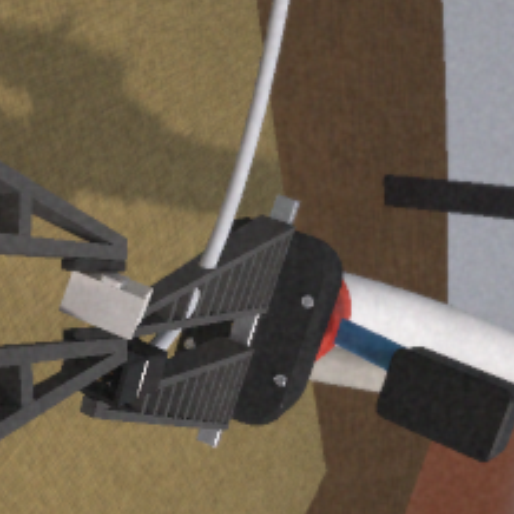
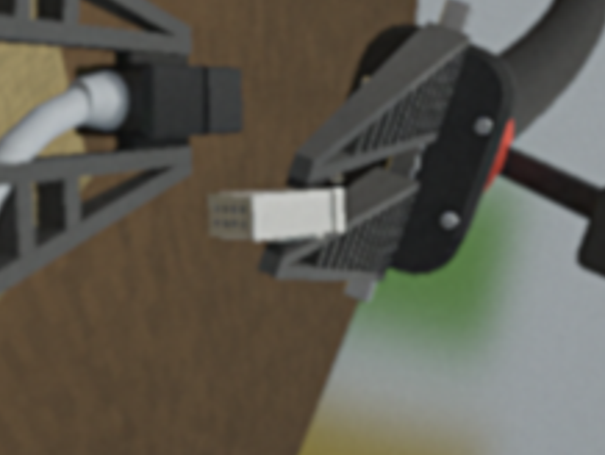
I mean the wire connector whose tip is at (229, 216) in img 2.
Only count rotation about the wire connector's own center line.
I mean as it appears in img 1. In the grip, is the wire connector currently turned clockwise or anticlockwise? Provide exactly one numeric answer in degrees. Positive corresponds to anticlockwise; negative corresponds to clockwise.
-22.3
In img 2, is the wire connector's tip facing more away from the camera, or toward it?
toward
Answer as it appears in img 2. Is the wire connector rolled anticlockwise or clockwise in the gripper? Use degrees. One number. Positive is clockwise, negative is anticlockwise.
-22.3
